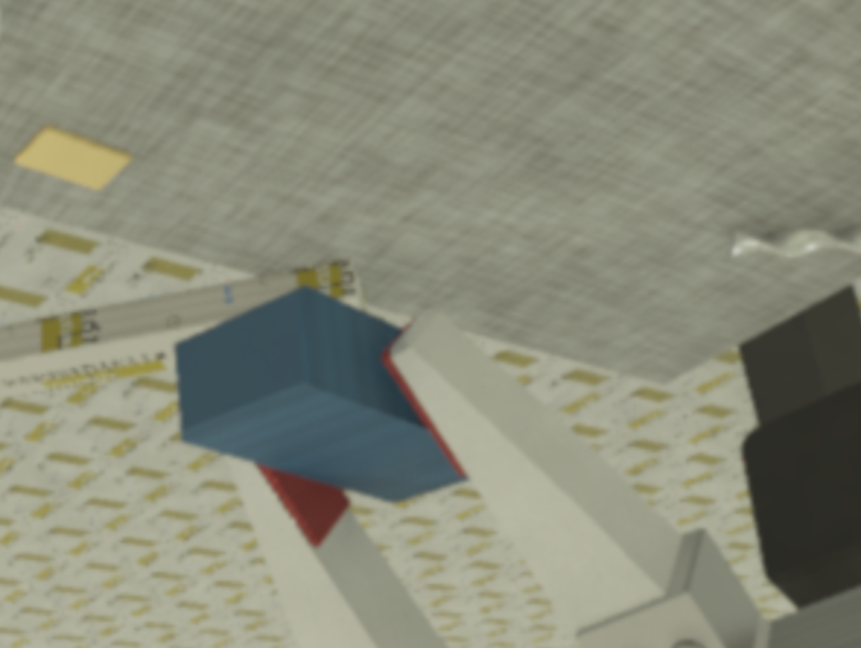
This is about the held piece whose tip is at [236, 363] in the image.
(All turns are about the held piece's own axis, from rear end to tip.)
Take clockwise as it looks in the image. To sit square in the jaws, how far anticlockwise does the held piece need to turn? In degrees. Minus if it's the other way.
7.9
